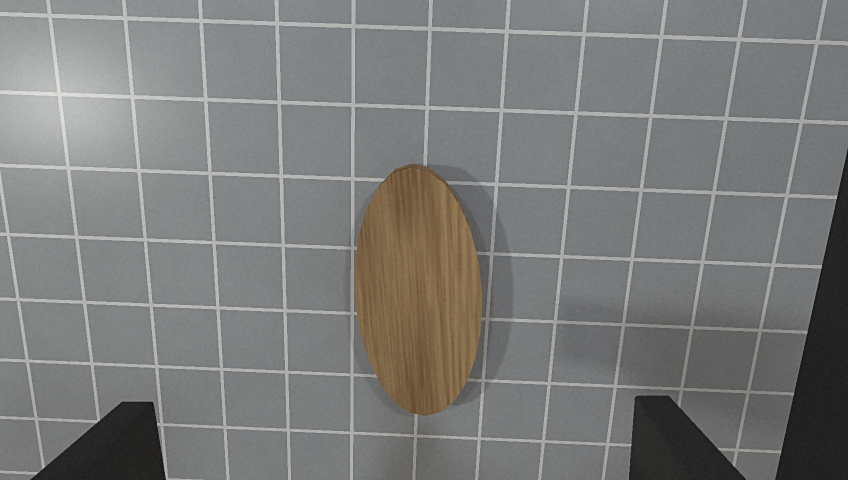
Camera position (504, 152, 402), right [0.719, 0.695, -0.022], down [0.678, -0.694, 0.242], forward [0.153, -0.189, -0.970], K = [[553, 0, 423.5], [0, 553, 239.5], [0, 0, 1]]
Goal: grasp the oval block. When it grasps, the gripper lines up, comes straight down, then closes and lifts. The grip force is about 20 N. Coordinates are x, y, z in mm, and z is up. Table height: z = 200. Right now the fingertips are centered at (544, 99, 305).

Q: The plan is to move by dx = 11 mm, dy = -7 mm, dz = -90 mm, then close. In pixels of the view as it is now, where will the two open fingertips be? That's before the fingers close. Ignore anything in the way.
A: (292, 328) and (552, 324)

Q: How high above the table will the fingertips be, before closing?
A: 15 mm

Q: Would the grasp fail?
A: Yes.

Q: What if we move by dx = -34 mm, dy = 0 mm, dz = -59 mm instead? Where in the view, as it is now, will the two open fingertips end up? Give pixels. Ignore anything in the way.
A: (165, 253) and (484, 246)
